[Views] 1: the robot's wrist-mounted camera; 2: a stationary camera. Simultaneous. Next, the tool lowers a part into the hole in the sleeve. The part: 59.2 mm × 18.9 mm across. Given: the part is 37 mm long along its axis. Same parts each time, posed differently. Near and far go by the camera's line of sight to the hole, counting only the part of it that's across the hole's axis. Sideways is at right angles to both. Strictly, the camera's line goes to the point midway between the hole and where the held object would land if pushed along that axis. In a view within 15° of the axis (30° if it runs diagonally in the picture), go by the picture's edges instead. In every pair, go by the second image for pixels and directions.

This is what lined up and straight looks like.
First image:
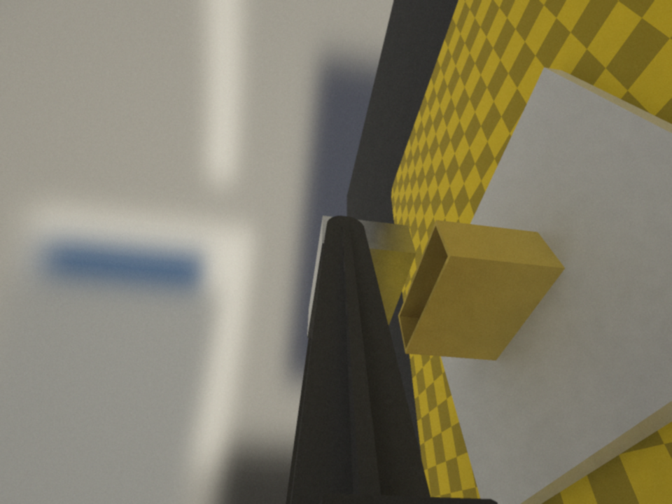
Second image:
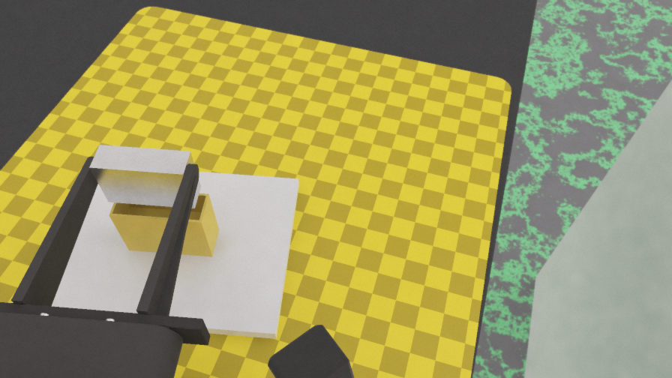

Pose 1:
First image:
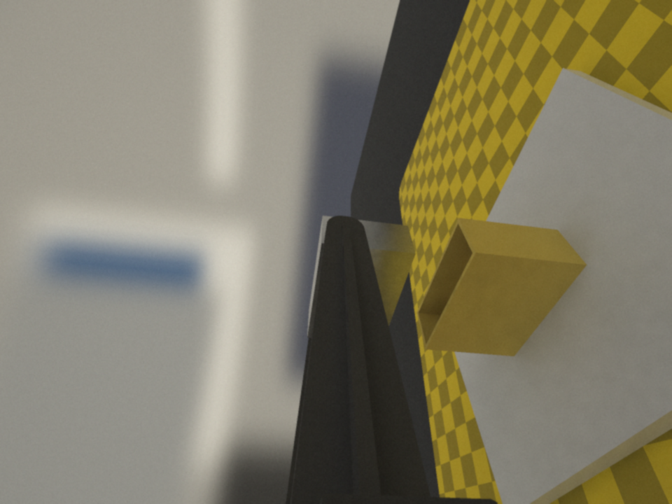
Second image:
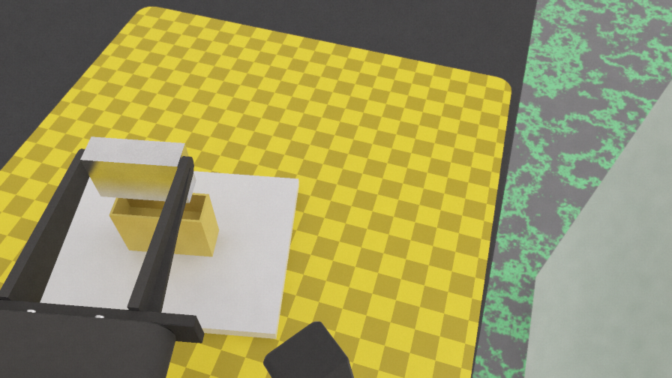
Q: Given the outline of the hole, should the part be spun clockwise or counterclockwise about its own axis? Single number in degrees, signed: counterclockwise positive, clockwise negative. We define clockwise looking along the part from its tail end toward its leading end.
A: 0

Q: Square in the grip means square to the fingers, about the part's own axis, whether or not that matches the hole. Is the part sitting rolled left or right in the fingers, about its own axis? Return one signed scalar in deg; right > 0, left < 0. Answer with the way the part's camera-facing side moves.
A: 0

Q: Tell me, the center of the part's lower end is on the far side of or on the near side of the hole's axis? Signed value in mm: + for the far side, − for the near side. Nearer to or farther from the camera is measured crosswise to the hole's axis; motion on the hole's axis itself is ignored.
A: -2.6

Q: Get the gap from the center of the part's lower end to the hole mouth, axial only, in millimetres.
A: 23.5

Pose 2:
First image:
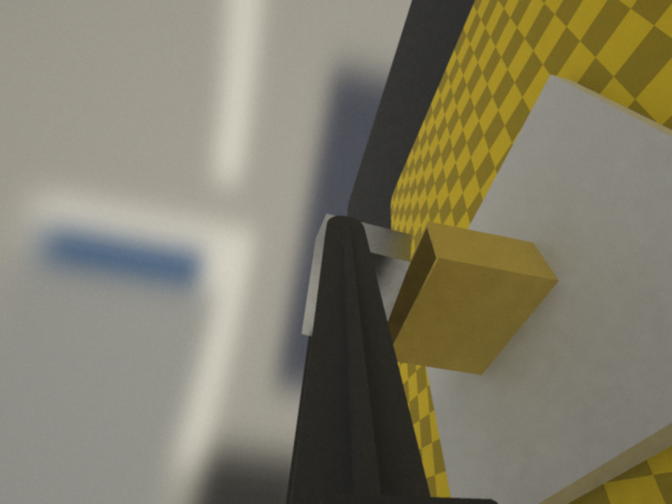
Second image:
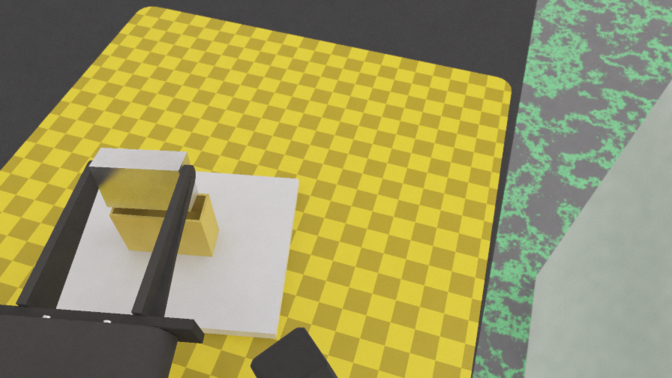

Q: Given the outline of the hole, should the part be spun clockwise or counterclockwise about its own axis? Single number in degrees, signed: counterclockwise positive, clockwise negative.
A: 1

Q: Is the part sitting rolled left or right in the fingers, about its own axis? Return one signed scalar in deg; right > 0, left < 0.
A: 0

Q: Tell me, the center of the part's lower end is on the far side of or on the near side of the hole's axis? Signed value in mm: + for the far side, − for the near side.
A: 1.9

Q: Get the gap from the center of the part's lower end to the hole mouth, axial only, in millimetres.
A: 5.2

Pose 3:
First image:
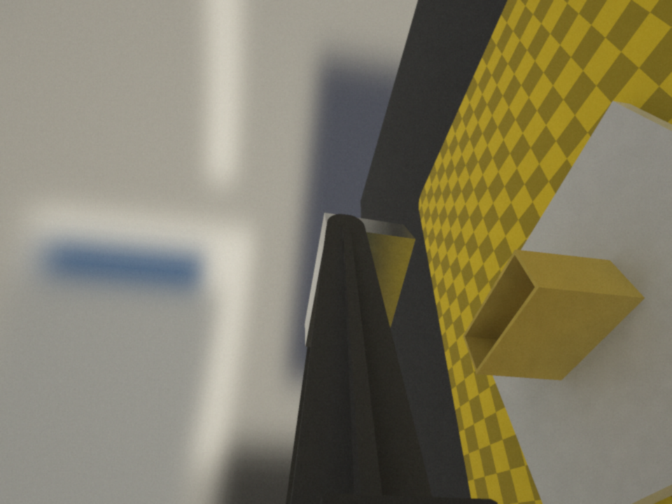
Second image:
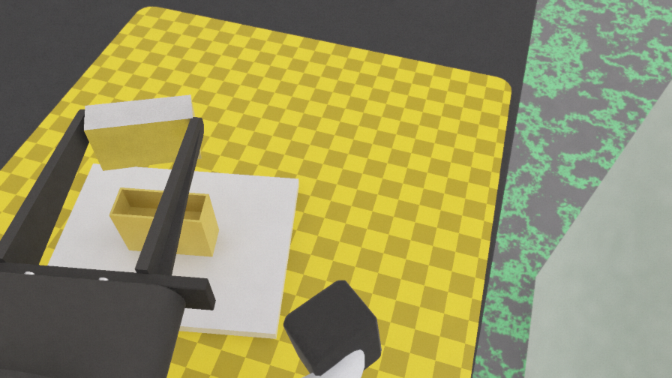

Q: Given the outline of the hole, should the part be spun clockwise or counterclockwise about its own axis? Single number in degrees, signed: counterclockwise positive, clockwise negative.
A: -17

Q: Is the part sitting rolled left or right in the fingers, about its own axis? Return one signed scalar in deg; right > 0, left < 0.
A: 17

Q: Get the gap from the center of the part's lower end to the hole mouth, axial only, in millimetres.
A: 52.5
